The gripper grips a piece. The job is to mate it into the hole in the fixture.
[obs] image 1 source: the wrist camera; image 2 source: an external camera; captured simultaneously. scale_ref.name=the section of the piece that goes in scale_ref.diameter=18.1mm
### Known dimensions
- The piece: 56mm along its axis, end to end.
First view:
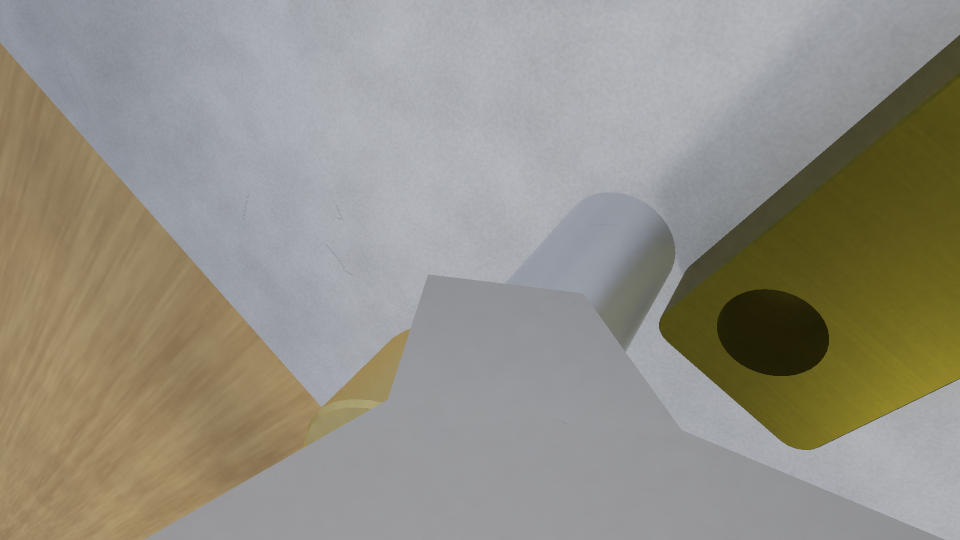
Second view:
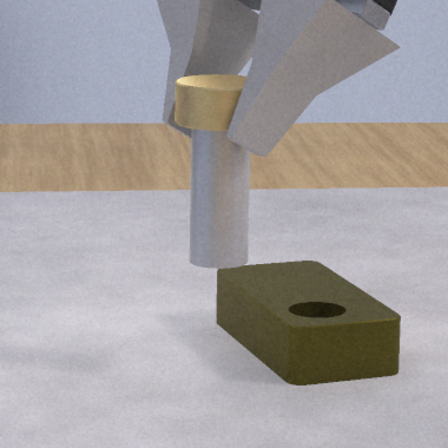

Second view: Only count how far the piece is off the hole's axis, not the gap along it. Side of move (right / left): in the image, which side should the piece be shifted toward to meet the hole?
Right

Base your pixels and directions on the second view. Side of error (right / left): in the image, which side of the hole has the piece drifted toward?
Left

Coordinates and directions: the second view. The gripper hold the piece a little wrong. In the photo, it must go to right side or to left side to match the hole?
Right side

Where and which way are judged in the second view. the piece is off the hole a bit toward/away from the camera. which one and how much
toward, 7 mm

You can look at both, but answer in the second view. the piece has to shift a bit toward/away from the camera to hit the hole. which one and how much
away, 7 mm
